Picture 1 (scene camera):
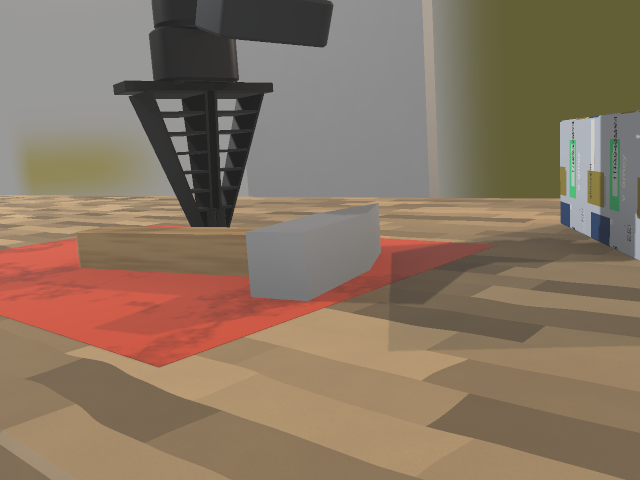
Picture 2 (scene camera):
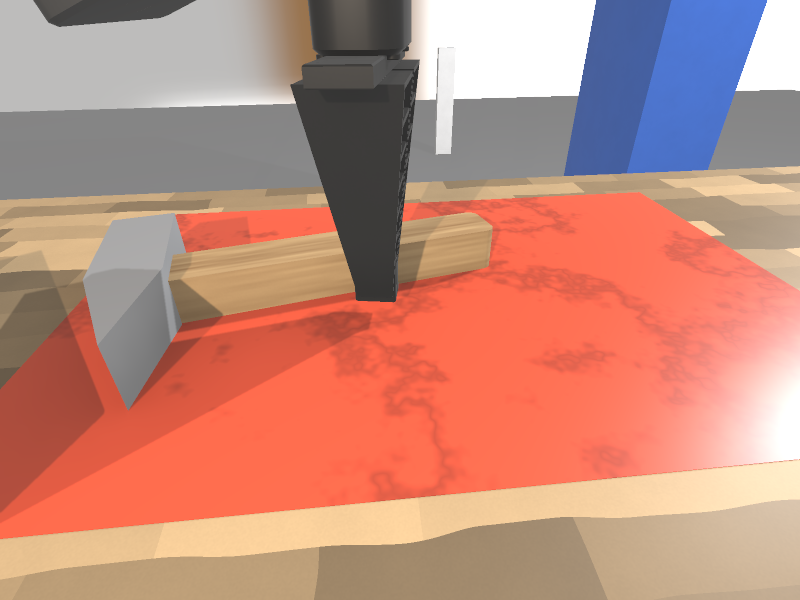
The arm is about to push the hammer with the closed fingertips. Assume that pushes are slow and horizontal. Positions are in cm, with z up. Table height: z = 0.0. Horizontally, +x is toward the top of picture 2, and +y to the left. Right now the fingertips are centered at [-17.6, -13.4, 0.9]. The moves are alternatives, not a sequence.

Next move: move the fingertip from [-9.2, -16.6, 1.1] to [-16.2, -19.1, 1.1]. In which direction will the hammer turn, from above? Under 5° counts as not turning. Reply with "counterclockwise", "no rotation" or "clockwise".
clockwise

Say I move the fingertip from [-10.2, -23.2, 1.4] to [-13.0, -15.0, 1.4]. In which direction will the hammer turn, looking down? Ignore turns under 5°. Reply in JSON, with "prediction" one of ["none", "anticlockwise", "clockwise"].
{"prediction": "none"}

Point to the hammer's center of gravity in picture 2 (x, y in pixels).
[159, 280]

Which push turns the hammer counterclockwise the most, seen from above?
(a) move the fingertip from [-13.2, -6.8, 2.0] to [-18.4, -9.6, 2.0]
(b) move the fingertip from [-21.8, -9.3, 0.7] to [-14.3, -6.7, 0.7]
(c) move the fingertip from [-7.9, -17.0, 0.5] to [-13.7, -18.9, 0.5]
(b)

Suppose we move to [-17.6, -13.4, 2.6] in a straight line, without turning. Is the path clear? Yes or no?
Yes

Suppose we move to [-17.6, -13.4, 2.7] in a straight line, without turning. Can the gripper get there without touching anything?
Yes.
